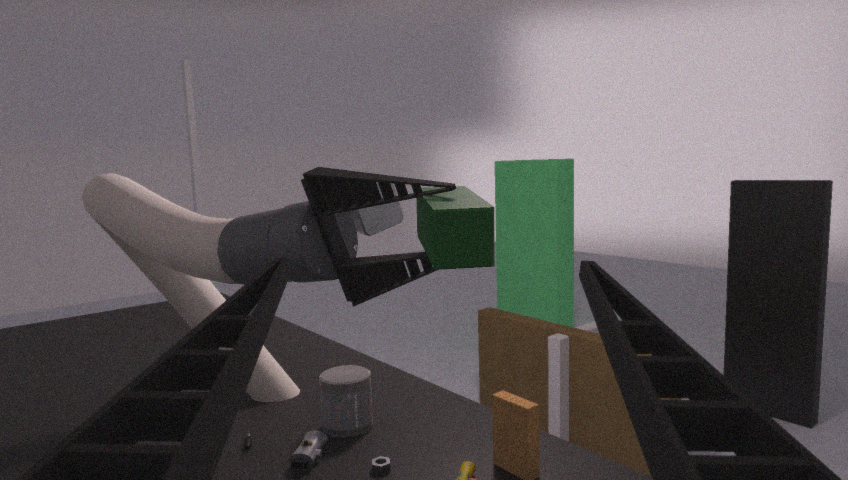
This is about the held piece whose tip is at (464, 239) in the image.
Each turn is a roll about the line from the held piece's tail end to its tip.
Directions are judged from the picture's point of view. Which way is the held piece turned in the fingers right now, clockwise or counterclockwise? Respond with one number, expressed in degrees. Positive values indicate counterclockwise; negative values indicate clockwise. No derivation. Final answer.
-17

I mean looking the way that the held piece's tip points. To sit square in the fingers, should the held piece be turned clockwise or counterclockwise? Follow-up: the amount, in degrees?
Clockwise, 17°

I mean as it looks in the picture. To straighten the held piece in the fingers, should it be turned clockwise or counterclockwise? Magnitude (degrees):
Counterclockwise, 17°
